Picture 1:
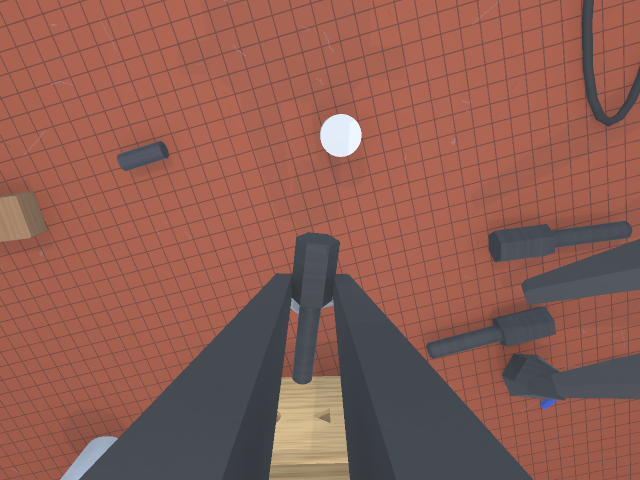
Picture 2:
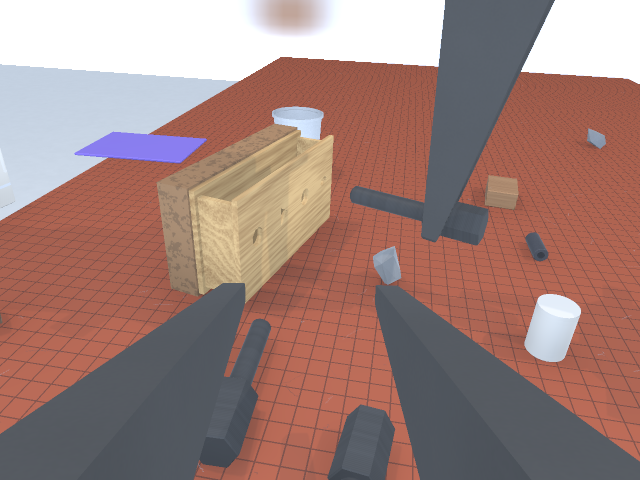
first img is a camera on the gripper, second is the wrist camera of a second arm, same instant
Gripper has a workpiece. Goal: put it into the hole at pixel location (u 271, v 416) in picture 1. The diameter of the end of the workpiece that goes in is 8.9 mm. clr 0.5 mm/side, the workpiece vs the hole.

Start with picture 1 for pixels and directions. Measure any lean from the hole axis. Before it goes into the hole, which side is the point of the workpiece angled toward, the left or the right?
It's angled toward the left.

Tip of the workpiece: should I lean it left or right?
Right.

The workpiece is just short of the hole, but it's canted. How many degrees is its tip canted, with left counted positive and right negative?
+7.9°

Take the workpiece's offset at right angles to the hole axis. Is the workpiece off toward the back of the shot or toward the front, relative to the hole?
Toward the front

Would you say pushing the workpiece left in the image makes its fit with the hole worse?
No
